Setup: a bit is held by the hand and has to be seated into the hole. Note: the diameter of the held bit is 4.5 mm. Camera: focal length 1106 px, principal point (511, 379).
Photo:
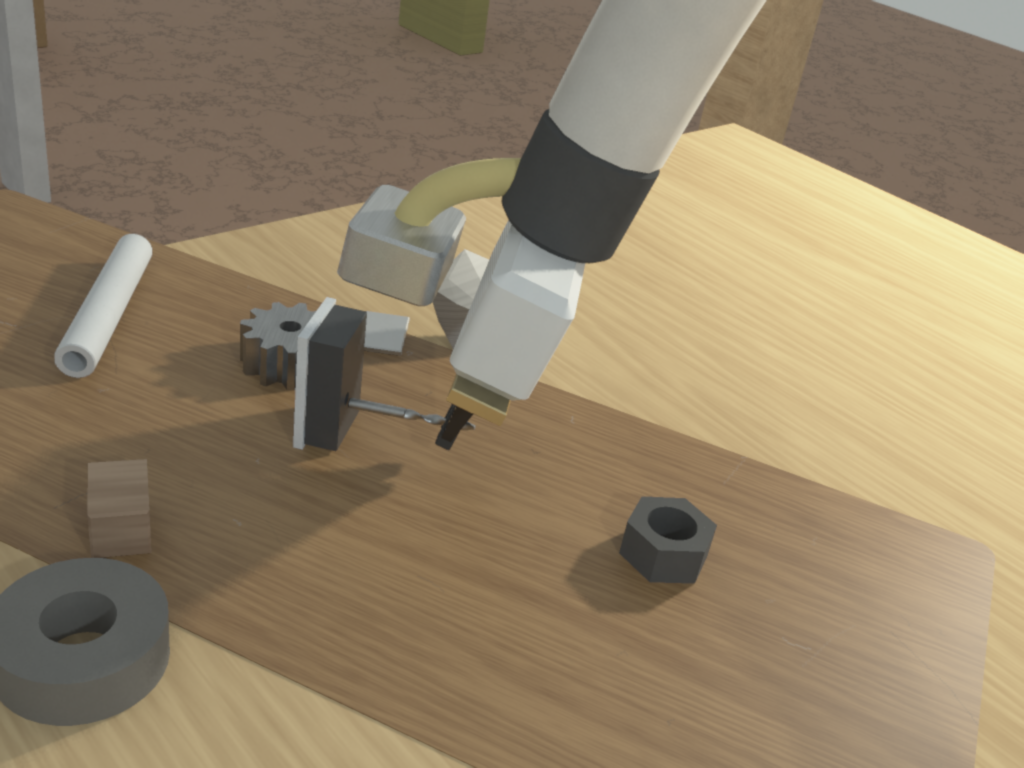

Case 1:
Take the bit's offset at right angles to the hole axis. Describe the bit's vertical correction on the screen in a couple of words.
Move it up
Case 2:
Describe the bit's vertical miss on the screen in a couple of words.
Too far down
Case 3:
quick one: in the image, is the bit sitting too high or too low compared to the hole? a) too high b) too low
b
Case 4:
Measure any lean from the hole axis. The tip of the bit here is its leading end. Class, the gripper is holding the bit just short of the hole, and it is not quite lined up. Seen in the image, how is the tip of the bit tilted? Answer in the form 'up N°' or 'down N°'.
down 1.7°
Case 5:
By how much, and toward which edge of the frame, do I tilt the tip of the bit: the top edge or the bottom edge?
1.7° toward the top edge
